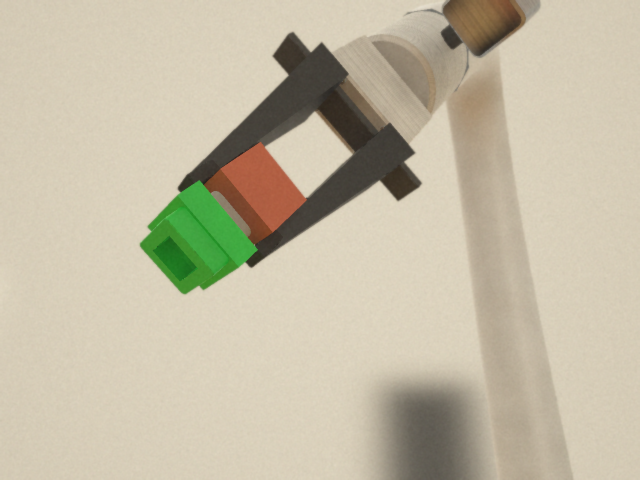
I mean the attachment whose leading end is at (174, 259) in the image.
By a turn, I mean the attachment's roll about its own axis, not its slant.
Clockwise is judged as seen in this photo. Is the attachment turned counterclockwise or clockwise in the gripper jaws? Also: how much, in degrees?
clockwise, 4°
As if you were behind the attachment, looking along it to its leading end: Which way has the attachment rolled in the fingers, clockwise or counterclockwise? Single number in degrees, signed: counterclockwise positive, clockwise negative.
4
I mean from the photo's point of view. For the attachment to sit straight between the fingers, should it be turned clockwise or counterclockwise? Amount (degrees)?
counterclockwise, 4°
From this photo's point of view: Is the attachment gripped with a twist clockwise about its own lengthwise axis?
yes
